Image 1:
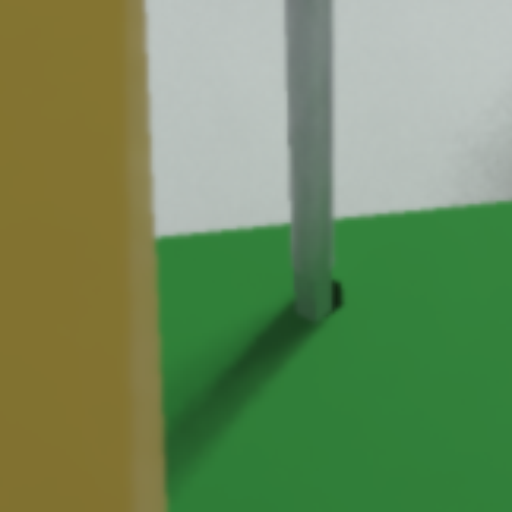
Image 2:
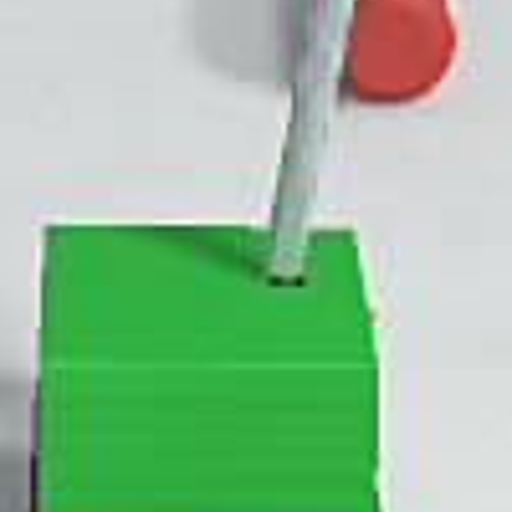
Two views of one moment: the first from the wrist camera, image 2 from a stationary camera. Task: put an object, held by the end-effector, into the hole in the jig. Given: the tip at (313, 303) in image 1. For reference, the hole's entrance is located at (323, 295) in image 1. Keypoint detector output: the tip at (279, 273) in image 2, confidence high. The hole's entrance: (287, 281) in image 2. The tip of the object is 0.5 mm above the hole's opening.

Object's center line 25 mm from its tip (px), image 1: (311, 188)
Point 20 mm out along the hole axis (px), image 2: (290, 107)
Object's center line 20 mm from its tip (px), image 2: (313, 103)
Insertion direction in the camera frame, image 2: [0.00, 0.97, 0.24]
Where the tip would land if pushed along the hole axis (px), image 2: (279, 277)
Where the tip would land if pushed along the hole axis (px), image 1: (313, 304)
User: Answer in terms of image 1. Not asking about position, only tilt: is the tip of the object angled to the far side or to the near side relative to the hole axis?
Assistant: Near side
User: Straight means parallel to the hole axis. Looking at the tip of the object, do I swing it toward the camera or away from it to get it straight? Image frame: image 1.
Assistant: Away
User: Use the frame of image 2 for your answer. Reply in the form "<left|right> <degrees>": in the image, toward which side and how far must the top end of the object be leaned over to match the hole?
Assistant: left 10
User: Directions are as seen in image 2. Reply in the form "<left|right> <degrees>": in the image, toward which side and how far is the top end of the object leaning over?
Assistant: right 10
